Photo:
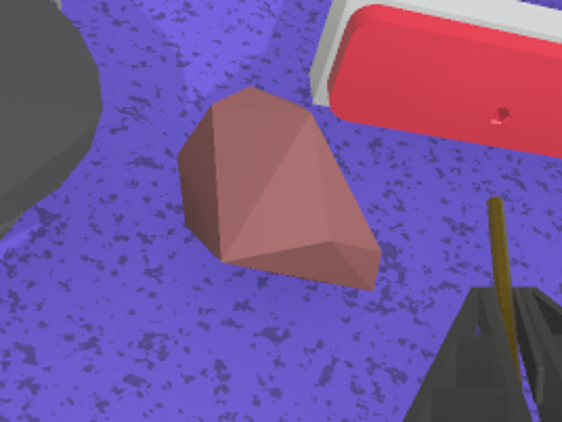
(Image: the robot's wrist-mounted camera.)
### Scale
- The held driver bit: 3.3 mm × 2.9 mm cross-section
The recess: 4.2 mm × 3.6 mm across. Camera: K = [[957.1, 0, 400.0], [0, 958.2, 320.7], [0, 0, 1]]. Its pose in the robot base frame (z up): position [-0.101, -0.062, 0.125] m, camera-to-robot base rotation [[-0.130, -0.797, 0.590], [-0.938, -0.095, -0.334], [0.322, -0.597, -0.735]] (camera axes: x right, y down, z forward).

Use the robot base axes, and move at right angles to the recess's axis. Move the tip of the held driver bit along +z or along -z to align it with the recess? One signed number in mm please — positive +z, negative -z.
+2.7
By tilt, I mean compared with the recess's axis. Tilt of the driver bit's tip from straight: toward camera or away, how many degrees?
Away, 5°
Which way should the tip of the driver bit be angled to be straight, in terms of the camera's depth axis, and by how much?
Toward the camera, 5°
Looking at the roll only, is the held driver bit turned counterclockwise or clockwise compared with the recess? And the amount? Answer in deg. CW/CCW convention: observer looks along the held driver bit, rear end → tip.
Can't tell exactly from this view: probably between 4 deg counterclockwise and 46 deg counterclockwise. A closer look or another angle would help.
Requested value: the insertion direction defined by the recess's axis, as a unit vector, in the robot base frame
[1.00, 0.00, 0.00]
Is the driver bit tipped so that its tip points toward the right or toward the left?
Its tip points toward the right.
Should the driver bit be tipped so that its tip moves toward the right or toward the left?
Its tip should move toward the left.
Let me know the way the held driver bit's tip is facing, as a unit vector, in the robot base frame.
[0.99, -0.14, -0.01]
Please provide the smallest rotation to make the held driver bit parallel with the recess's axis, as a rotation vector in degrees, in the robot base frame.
[0, -1, 8]
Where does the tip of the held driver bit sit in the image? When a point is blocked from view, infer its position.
(495, 200)
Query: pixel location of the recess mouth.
(500, 115)
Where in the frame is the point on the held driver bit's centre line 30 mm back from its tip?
(505, 317)
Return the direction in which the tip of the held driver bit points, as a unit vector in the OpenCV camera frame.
[0.00, -0.77, 0.64]
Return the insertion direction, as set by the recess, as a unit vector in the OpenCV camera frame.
[-0.13, -0.80, 0.59]
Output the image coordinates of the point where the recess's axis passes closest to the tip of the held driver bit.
(522, 194)
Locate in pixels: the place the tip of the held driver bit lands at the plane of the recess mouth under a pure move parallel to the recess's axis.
(474, 121)
